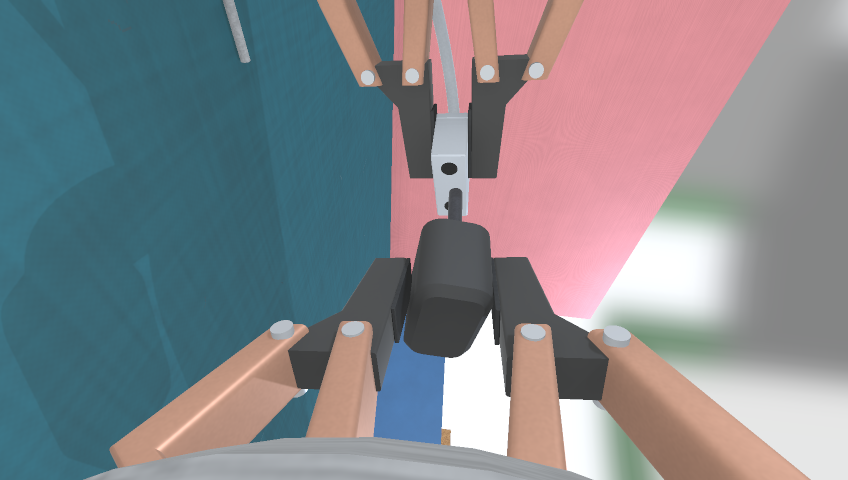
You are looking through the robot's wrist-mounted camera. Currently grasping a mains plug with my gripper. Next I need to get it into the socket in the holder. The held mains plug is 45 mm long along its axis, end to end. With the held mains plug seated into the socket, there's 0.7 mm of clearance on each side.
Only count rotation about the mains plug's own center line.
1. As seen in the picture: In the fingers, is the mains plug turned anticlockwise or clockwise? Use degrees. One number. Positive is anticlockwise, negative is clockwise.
-15

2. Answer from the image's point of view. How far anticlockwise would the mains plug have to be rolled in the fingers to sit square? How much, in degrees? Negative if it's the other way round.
15
